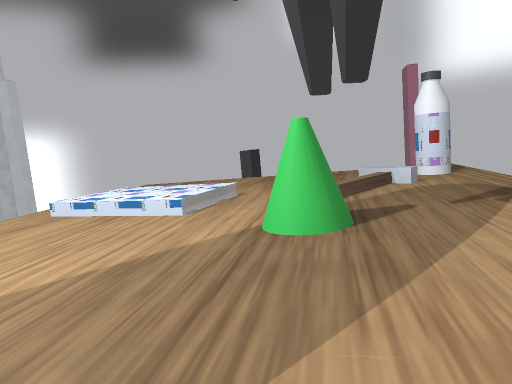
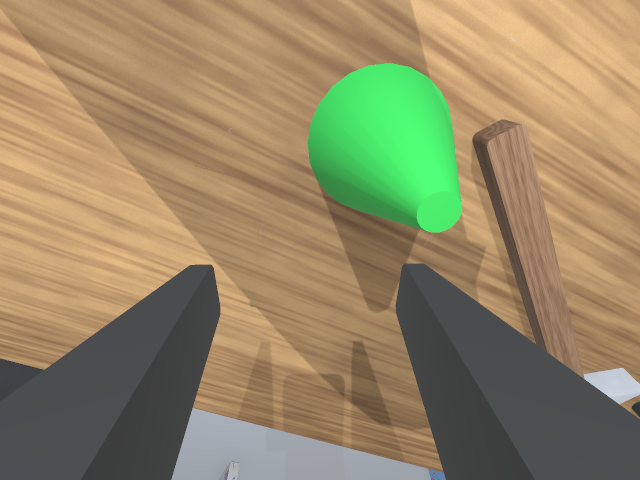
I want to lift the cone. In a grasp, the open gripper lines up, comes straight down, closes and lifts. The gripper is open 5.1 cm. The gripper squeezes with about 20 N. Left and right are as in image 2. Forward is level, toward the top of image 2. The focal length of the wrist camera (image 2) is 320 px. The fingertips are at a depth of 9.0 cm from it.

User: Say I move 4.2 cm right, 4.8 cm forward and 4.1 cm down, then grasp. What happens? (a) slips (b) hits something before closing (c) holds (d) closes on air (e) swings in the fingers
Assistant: d

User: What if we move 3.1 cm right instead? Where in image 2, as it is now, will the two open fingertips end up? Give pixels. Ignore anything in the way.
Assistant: (329, 285) and (506, 284)

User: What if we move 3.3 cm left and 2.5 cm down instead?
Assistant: (140, 245) and (288, 244)
